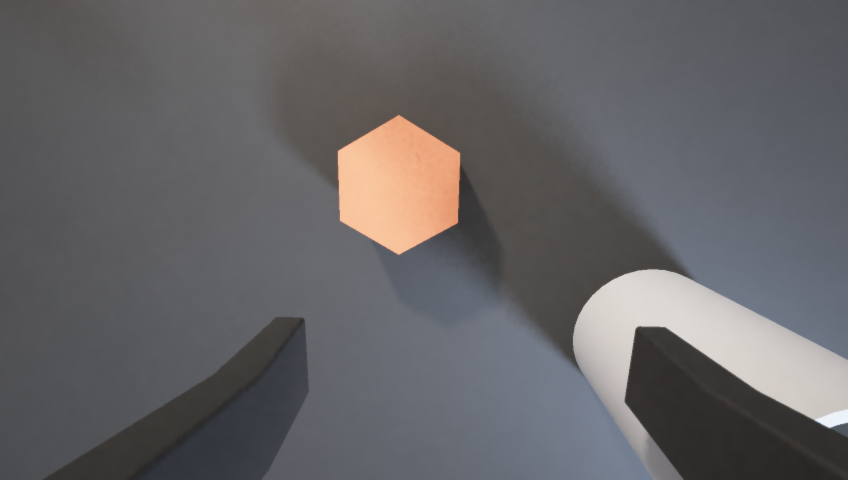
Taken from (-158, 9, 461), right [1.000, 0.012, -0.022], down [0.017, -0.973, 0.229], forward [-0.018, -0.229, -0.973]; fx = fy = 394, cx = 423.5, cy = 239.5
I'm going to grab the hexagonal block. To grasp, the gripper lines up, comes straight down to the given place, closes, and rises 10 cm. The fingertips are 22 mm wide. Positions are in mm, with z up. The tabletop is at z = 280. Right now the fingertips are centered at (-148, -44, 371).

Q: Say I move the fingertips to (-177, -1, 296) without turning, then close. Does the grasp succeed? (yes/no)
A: yes

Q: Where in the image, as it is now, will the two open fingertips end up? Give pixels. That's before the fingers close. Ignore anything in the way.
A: (287, 168) and (484, 172)

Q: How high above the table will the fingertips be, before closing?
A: 16 mm

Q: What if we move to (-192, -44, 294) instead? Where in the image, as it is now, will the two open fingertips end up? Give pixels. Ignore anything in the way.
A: (261, 266) and (444, 270)

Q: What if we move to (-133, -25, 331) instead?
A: (383, 247) and (624, 252)

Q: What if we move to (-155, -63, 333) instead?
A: (322, 348) and (550, 355)

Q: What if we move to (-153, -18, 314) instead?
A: (337, 217) and (553, 222)

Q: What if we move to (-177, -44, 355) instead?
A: (225, 327) and (503, 335)

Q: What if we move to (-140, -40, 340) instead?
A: (360, 299) and (610, 305)

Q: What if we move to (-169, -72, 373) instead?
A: (232, 454) and (540, 464)

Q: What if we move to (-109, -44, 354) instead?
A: (453, 331) and (735, 338)
